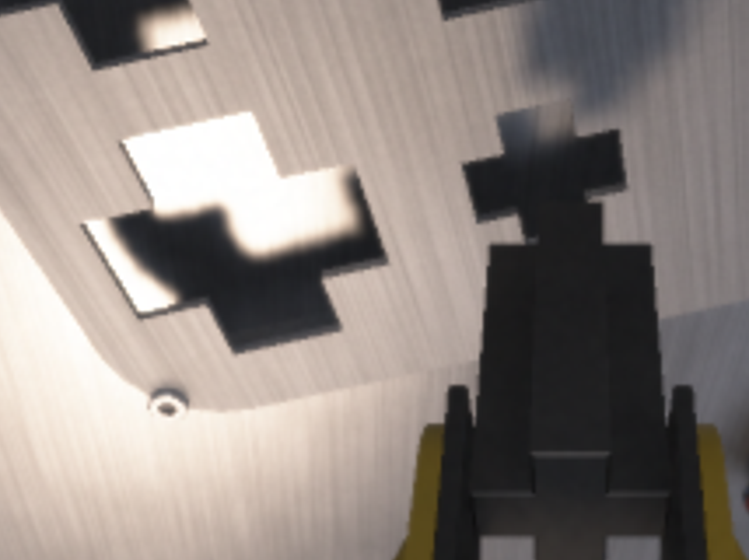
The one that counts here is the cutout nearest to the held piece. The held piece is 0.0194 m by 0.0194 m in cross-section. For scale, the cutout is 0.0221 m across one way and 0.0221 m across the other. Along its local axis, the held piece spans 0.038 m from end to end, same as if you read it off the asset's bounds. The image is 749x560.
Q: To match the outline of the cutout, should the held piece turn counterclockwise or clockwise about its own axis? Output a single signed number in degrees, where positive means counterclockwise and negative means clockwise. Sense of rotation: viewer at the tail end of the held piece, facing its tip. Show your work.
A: Across its tip, its midline runs from [494, 265] to [646, 265]
Matched to the cutout, that would run from [496, 274] to [646, 256]
So it's rolled about 9° clockwise
Final answer: +9
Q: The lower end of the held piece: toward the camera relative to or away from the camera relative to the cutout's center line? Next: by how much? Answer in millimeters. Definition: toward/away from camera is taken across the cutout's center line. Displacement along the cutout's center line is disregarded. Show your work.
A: Tip at [570, 265], cutout at [546, 177]
Gap along the axis ≈ 23.3 mm
Pushed straight in, it lands at [544, 161]
Its miss has a component of 15.8 px toward the camera
Scale that way ≈ 6.25 px/mm
Offset = 15.8 / 6.25 = 2.5 mm
Final answer: Toward, 2.5 mm
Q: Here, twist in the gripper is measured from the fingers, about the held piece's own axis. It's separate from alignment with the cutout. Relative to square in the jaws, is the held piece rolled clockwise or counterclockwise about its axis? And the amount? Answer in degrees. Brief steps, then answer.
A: Across its tip, its midline runs from [494, 265] to [646, 265]
Square in the fingers, that would run from [494, 265] to [646, 265]
So it's rolled about 0°
Final answer: 0 degrees
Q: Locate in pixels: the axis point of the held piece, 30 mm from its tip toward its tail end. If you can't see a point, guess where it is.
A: [570, 452]
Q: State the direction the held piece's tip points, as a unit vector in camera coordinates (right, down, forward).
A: [0.00, -0.75, 0.66]
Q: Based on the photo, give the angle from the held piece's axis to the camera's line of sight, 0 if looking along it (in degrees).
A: 39 degrees
